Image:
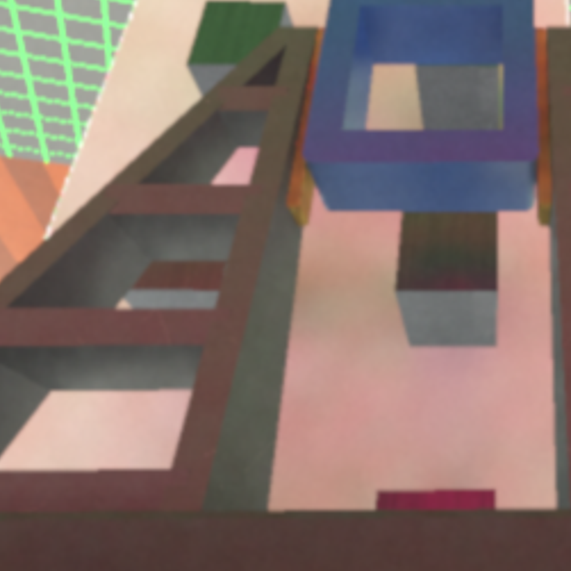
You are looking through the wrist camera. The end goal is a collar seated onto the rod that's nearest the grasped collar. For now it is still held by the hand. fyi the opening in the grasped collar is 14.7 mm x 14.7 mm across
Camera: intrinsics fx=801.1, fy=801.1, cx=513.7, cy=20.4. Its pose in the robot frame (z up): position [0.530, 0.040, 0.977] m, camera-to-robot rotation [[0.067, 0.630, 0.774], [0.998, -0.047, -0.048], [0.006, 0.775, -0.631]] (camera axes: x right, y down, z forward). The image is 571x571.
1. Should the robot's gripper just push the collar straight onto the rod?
Yes. It's lined up and straight, so guide it straight on.
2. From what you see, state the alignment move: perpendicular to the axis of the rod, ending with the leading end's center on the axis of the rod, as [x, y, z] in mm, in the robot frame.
[0.0, 0.0, -0.3]
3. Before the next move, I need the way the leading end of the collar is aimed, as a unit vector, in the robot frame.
[1.00, -0.08, -0.02]
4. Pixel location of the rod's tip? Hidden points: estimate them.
(448, 241)
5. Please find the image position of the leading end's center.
(434, 120)
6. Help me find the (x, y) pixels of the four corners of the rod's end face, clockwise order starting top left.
(402, 196), (498, 196), (497, 290), (394, 290)
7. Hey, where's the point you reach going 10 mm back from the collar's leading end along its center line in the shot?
(427, 68)
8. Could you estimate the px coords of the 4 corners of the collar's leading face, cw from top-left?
(348, 41), (531, 41), (535, 212), (322, 213)
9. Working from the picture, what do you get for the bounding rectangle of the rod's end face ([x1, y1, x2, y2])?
[394, 196, 498, 290]
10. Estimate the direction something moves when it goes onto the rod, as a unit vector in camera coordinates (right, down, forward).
[-0.02, 0.63, 0.78]
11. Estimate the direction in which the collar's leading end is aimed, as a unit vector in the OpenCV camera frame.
[-0.01, 0.61, 0.79]
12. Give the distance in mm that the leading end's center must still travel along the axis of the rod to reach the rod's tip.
32.1 mm
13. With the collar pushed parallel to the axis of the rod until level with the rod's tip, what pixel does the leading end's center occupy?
(448, 244)
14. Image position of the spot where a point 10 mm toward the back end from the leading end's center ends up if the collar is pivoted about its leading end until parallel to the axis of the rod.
(428, 66)
